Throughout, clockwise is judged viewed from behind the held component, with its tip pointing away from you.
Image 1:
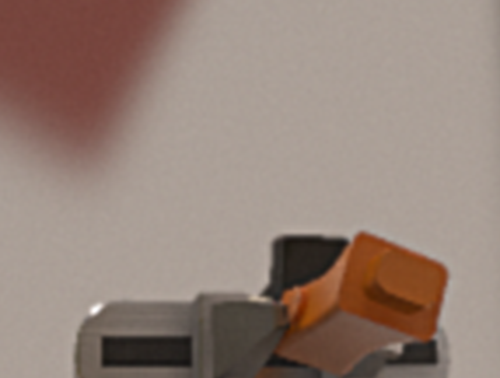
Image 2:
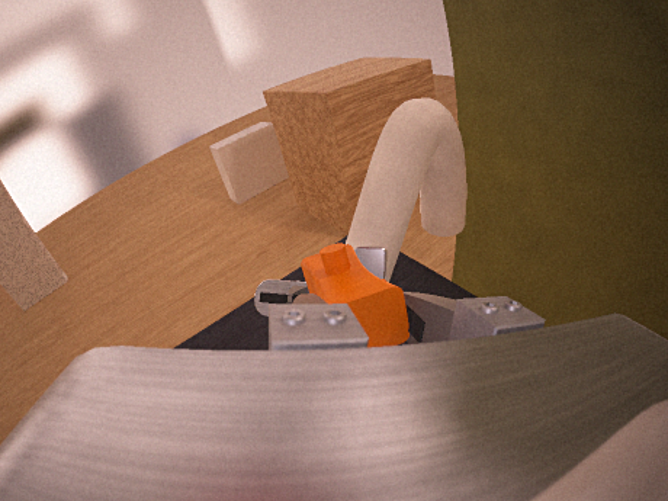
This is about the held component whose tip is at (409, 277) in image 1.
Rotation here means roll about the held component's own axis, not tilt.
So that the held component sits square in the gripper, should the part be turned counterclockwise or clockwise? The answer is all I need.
clockwise
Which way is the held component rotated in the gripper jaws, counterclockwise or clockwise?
counterclockwise
